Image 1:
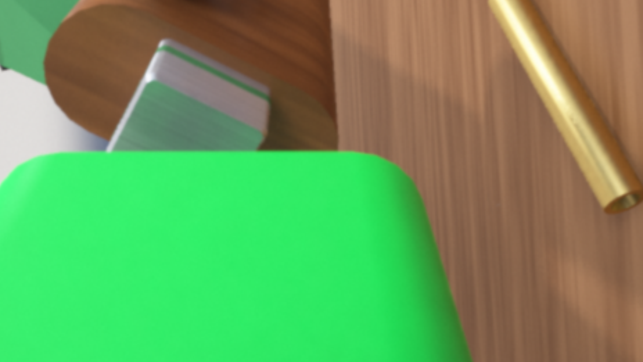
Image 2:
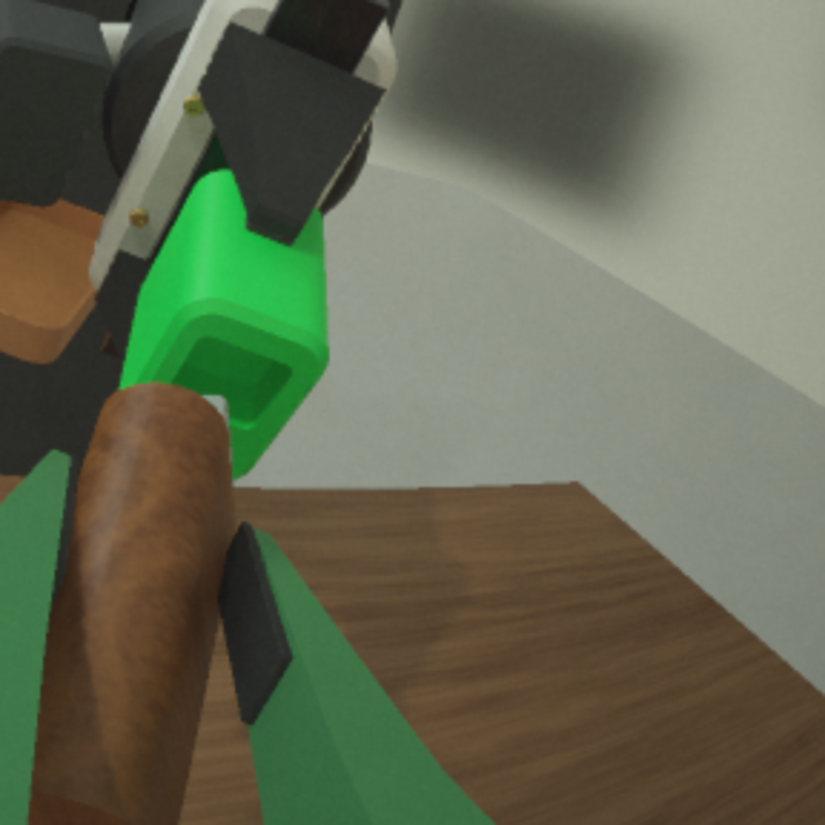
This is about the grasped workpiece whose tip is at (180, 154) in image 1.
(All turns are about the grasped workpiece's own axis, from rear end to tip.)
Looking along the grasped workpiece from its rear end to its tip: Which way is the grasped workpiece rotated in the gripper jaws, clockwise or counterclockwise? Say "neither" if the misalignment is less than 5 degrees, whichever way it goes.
counterclockwise

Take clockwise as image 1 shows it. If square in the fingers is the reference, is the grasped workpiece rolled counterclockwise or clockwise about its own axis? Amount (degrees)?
28 degrees clockwise

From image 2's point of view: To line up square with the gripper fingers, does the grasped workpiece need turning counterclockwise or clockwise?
clockwise

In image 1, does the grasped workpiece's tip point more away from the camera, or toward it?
toward

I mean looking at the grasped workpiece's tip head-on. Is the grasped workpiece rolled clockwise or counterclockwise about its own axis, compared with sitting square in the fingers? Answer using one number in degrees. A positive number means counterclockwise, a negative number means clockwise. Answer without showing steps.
-28
